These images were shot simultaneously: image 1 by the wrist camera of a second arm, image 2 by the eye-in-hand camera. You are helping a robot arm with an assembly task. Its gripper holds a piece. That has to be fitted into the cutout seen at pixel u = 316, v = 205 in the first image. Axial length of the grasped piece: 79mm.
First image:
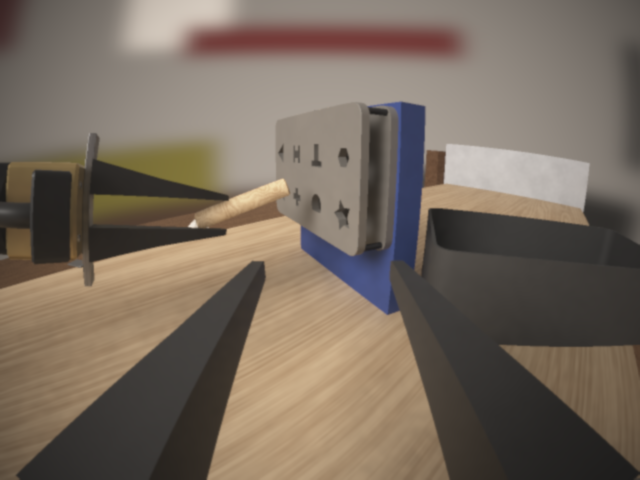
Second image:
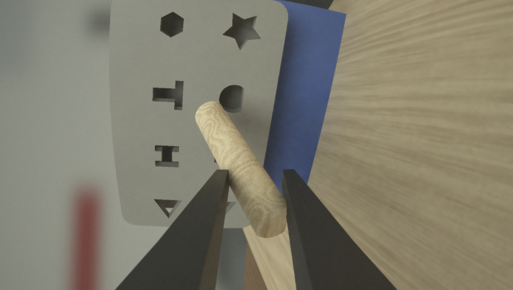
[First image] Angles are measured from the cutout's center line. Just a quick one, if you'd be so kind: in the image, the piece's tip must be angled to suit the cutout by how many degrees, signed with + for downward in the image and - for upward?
+15°

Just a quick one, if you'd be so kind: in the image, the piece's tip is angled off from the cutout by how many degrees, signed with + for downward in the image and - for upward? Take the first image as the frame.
-15°

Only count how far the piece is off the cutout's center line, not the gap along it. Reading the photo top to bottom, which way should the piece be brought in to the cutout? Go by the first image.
Toward the bottom

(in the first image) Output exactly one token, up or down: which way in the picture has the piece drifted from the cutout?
up

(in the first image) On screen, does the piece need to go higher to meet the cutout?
No

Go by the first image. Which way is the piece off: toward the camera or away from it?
Toward the camera, 1 mm.

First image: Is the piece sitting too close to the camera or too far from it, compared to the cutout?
Too close

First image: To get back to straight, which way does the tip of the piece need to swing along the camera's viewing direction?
Away from the camera
